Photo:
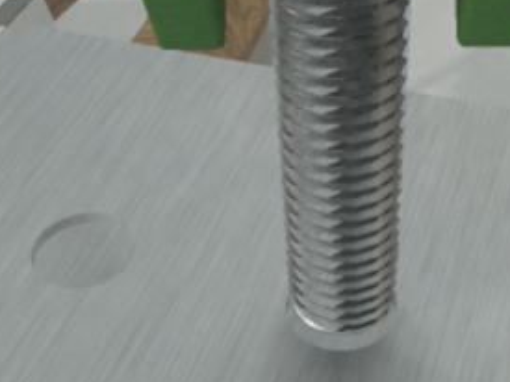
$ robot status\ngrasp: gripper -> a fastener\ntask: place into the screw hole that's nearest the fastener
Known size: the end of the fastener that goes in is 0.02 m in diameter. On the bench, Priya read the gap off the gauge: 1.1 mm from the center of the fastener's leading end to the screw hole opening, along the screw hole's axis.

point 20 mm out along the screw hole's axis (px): [340, 229]
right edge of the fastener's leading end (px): [391, 296]
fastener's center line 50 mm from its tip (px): [341, 72]
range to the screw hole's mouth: 18.3 cm
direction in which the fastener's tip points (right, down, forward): [0.01, 0.67, 0.75]
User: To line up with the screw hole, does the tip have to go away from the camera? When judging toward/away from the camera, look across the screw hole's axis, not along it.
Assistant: no
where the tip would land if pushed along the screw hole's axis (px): [342, 300]
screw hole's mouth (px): [341, 306]
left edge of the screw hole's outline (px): [285, 307]
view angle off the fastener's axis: 41°
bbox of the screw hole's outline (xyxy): [285, 266, 396, 350]
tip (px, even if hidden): [342, 296]
